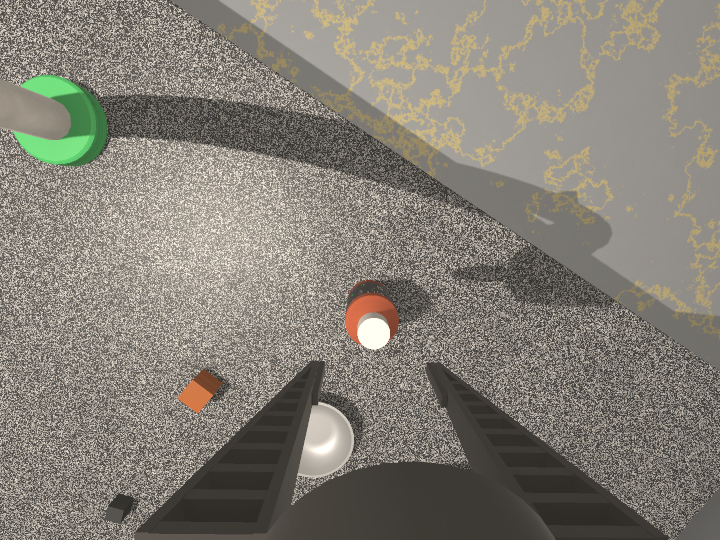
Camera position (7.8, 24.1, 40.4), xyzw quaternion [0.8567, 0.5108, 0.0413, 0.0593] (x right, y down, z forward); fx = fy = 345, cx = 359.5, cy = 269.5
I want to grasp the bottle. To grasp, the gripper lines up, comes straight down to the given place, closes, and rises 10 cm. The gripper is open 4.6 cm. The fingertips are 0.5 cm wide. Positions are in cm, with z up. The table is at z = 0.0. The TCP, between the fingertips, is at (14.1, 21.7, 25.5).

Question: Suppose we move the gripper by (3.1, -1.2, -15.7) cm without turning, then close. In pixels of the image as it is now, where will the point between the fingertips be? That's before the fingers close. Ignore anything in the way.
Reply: (370, 328)

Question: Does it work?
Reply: Yes.

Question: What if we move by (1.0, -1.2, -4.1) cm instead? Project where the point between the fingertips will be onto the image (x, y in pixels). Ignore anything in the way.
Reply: (361, 360)

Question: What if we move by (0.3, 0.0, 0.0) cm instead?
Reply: (378, 372)
